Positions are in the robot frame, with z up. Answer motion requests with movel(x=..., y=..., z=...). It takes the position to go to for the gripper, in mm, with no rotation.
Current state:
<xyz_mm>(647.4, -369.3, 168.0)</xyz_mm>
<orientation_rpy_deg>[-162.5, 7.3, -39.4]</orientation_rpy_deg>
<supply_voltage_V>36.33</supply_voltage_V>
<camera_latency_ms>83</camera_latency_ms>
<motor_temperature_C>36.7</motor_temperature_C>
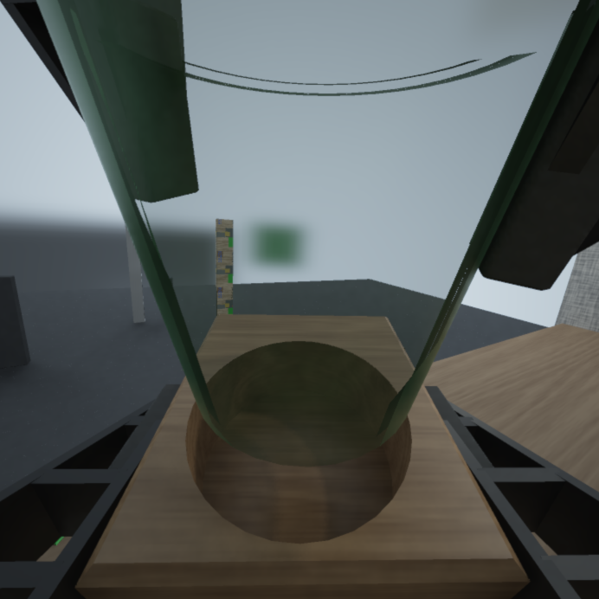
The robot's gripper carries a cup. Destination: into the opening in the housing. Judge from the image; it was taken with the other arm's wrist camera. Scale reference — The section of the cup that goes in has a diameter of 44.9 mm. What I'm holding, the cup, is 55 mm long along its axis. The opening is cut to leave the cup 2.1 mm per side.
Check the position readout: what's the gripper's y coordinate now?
-369.3 mm
